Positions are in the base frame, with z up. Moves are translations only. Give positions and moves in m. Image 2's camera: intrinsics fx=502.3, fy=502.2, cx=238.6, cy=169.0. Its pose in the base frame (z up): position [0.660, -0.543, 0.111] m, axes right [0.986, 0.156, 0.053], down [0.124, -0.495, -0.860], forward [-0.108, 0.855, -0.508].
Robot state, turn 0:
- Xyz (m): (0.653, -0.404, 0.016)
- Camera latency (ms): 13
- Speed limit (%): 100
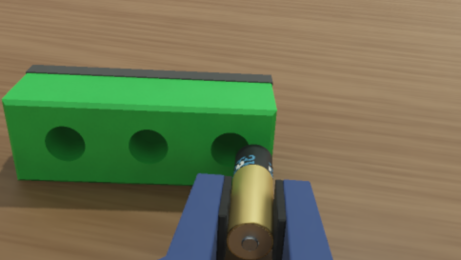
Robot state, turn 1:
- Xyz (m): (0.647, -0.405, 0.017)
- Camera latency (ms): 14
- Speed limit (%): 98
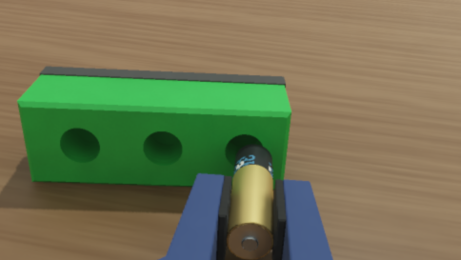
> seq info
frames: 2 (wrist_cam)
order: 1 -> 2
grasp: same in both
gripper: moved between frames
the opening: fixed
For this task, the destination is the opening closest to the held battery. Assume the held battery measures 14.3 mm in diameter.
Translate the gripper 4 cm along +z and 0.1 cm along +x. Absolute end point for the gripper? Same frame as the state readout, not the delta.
(0.648, -0.405, 0.057)

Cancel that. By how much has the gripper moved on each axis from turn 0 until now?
(-0.006, -0.001, 0.001)

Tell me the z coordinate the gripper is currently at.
0.017

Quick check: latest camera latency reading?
14 ms
